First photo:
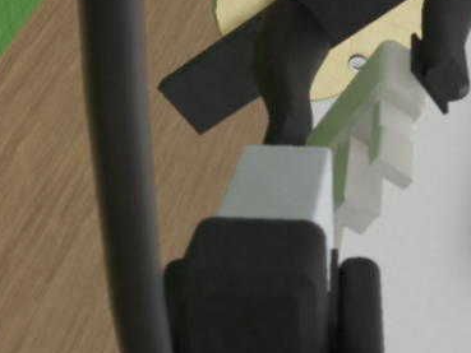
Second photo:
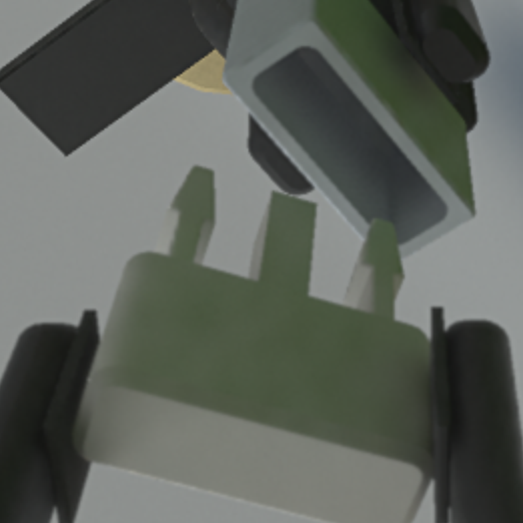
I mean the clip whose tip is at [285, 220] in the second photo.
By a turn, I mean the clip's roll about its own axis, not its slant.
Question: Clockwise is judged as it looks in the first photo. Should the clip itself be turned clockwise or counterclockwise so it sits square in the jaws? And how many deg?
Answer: 19 degrees clockwise

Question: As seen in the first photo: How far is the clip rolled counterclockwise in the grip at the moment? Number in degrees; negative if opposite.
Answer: 19
